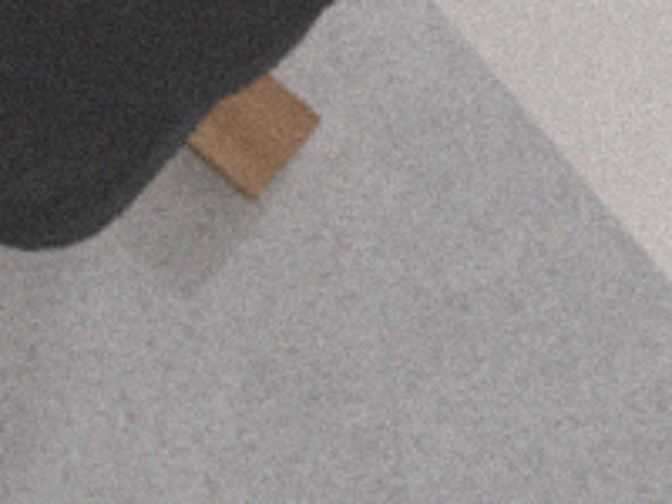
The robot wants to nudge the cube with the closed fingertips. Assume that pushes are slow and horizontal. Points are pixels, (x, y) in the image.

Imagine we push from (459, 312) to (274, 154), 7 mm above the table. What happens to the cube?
It slides along with almost no turn.
